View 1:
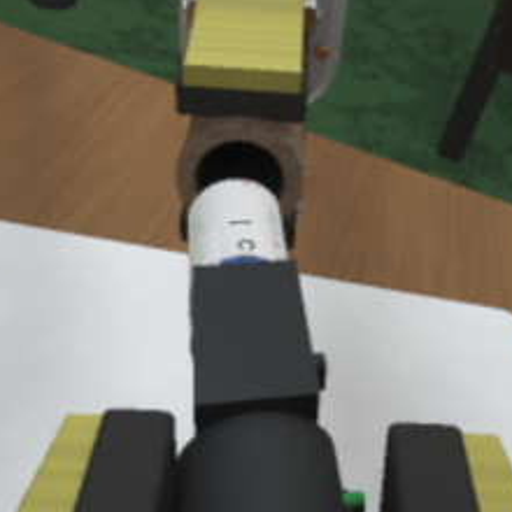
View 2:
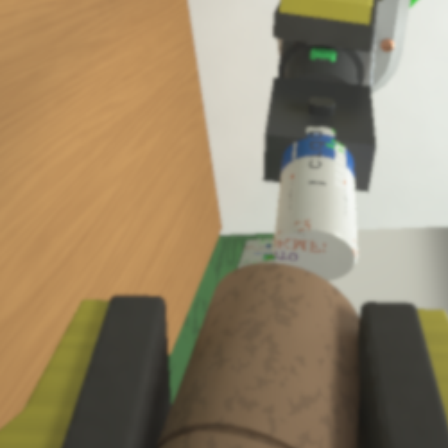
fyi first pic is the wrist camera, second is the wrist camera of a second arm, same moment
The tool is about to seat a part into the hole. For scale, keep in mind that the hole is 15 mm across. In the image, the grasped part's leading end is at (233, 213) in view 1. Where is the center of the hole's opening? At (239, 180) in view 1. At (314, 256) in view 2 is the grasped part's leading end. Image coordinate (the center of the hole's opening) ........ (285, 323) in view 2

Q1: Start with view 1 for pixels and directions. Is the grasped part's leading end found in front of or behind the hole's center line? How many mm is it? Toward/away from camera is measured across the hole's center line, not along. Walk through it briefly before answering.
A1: View 1: leading end at (233, 213), hole at (239, 180)
View 2: leading end at (314, 256), hole at (285, 323)
Let g be the gap along the axis, d the offset away from view 1's camera, and s the offset to the right in view 1
s ≈ -0.1 mm
In view 1 it looks 5.3 mm out along the axis: 0.56 g + 0.83 d = 5.3
In view 2 it looks 10.8 mm out along the axis: 0.79 g - 0.13 d + 0.6 s = 10.8
Solving: g = 13.3 mm, d = -2.6 mm
=> In front, 2.6 mm

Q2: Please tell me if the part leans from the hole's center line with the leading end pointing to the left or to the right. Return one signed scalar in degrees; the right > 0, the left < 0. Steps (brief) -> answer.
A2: Leading end at (233, 213)
30 mm back along its center line: (248, 385)
If it were straight, that would be at (210, 364)
The difference has a component of 41.7 px to the right
At about 8.13 px/mm, that's 41.7 / 8.13 = 5.1 mm
Its rear end leans asin(5.1 / 30) = 10° that way, so its leading end points to the left
=> -10

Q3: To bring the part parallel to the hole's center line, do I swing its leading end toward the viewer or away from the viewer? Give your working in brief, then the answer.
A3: If it were straight, the part would be seen about 36° from end-on
It's seen about 43° from end-on
Its rear end leans 43 - 36 = 7° away from the viewer, so its leading end points toward the viewer
=> Away
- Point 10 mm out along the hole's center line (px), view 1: (234, 214)
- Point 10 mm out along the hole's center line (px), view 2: (296, 270)
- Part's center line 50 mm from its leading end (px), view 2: (320, 75)
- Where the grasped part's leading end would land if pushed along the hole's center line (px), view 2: (302, 326)
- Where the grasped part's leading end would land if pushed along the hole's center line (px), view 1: (240, 168)

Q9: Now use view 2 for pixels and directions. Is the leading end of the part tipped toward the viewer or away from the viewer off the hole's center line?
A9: Away

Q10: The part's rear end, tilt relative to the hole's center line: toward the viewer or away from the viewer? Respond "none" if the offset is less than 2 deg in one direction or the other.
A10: Toward
